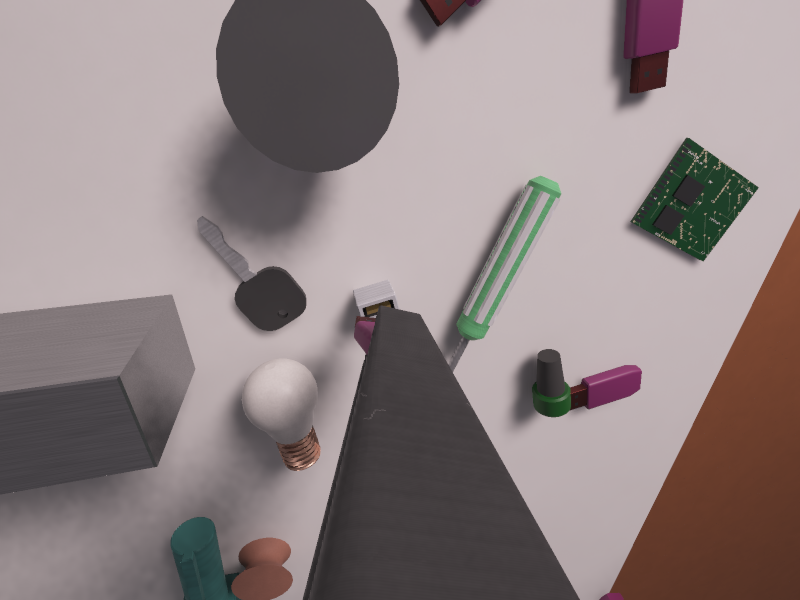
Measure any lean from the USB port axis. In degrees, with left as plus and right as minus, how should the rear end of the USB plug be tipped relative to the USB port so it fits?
+10°
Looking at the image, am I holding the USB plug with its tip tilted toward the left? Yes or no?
Yes
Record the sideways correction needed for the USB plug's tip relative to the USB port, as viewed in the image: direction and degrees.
Right, 10°
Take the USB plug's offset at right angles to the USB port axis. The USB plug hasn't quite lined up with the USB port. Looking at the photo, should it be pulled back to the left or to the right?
It should be pulled back to the right.
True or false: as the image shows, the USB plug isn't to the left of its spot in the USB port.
False
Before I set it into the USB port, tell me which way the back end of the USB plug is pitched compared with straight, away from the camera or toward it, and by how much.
Toward the camera by 10°
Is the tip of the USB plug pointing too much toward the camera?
No
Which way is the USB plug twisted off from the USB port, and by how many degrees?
Clockwise, 28°
